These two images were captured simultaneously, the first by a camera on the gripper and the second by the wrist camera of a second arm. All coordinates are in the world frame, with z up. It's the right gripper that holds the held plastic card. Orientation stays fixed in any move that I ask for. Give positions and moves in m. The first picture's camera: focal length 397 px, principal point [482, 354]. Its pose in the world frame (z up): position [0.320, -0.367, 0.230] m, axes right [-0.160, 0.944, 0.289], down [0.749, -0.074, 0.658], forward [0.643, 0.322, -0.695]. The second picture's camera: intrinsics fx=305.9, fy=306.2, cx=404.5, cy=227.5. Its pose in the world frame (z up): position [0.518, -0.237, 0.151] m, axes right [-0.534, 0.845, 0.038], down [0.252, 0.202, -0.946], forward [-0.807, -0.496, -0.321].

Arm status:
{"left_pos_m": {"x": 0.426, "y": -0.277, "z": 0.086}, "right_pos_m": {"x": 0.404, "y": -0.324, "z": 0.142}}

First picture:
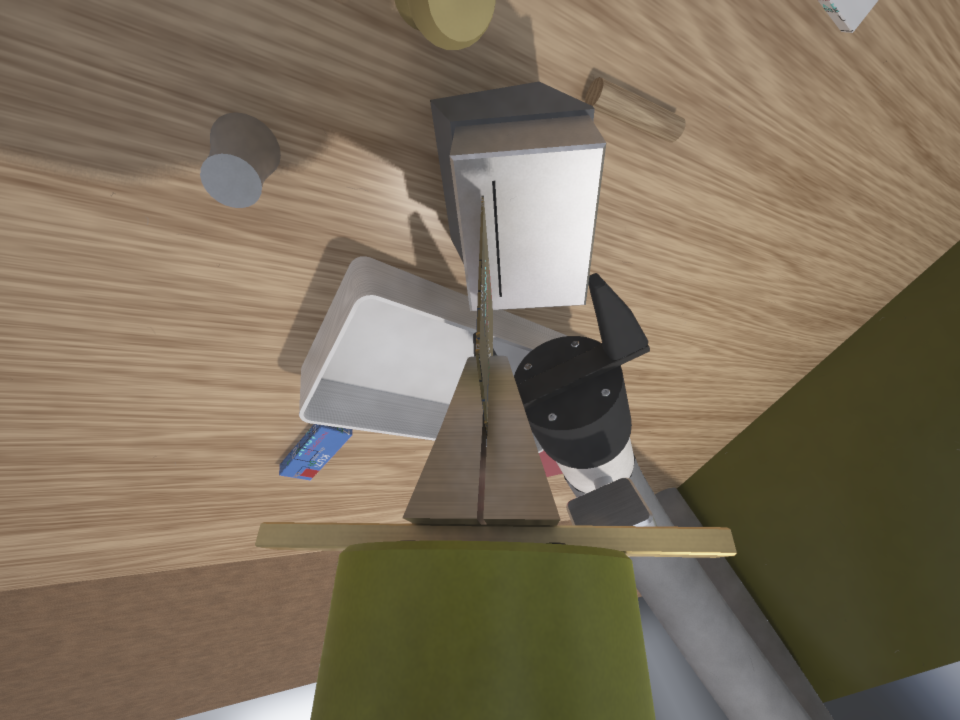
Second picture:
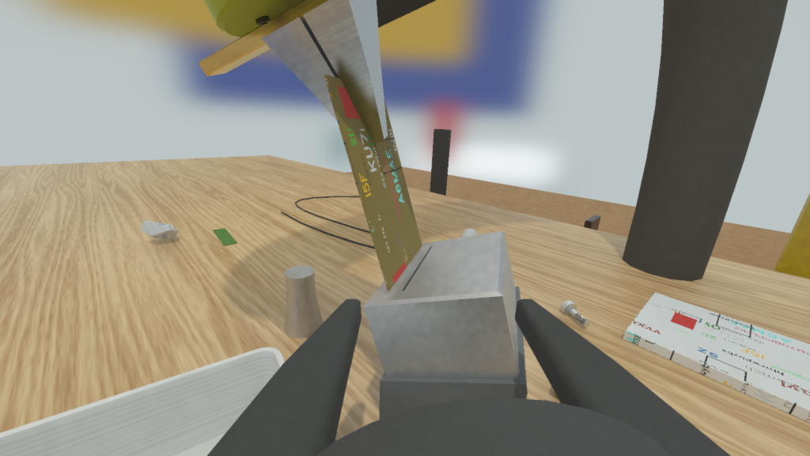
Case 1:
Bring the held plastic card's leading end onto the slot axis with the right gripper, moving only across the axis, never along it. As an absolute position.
{"x": 0.399, "y": -0.321, "z": 0.143}
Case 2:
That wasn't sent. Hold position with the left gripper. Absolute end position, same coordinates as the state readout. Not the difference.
{"x": 0.426, "y": -0.277, "z": 0.086}
